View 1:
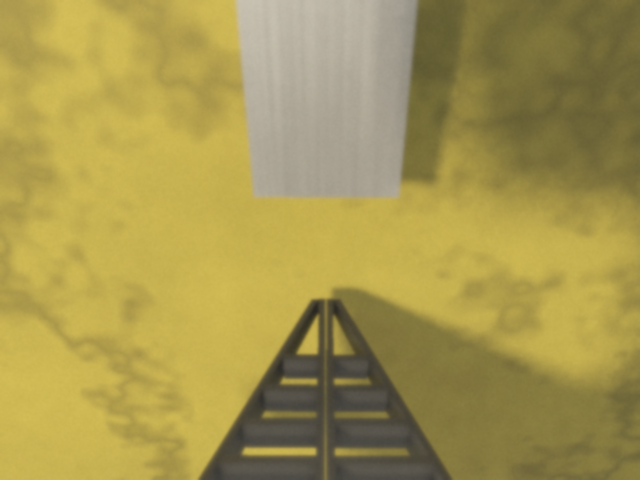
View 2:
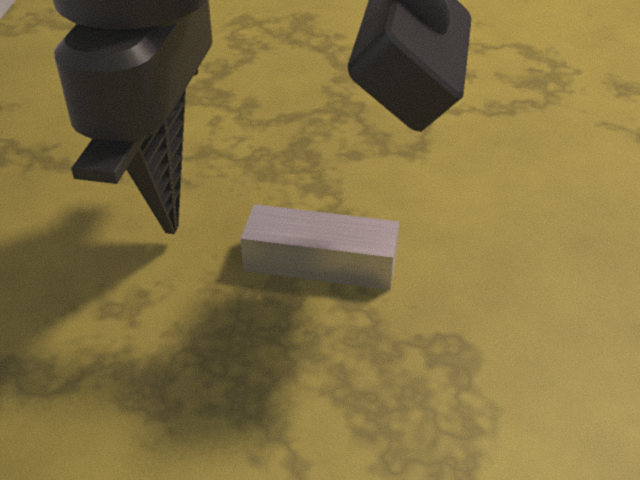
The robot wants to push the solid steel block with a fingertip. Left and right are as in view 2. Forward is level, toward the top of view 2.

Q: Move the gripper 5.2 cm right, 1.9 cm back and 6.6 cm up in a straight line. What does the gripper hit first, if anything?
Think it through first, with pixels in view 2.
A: Path of the gripper's tip: [172, 229] to [269, 139]
Height above the table: 0.9 cm to 7.5 cm
Nothing is in the way.
Answer: Nothing
